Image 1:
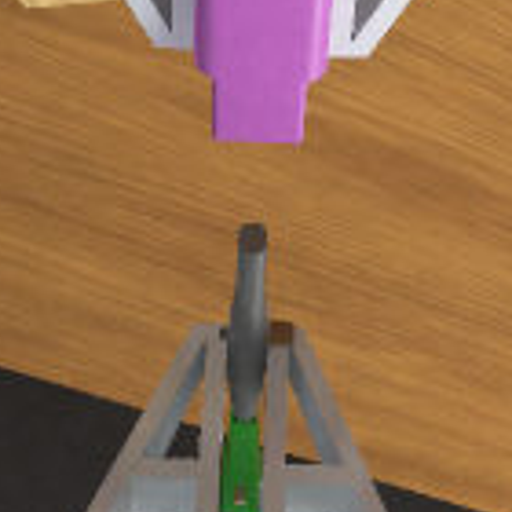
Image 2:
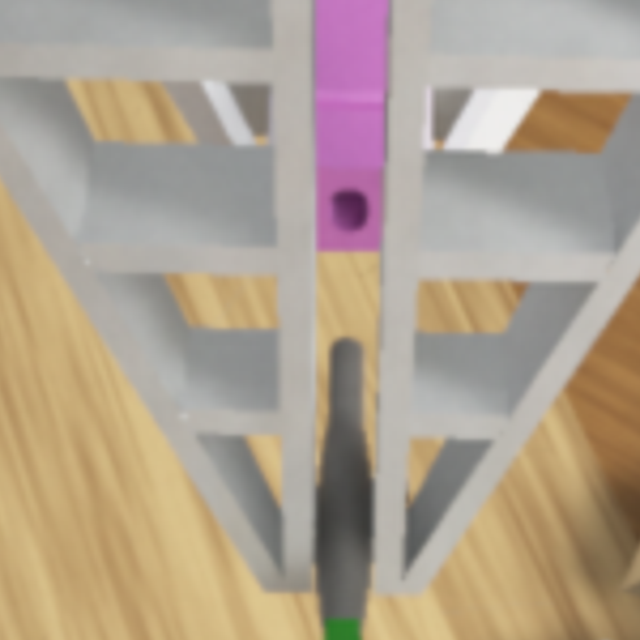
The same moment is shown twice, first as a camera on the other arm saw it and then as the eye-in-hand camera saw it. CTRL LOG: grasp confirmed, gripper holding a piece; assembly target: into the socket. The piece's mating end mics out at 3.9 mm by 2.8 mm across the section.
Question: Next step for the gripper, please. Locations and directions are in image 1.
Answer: It's lined up and straight, so slide it straight in.

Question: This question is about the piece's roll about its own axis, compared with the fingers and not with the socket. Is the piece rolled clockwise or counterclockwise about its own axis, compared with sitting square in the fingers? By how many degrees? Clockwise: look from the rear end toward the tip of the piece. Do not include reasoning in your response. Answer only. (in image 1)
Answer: 0°
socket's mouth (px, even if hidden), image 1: (258, 103)
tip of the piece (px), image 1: (252, 238)
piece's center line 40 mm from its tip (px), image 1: (242, 452)
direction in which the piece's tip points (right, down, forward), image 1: [0.05, -0.68, -0.73]
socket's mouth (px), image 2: (348, 210)
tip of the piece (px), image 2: (346, 355)
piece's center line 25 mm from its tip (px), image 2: (343, 583)
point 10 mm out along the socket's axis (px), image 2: (347, 282)
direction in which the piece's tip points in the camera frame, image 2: [-0.01, -0.73, 0.69]
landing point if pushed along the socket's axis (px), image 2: (348, 210)
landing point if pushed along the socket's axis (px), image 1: (258, 103)
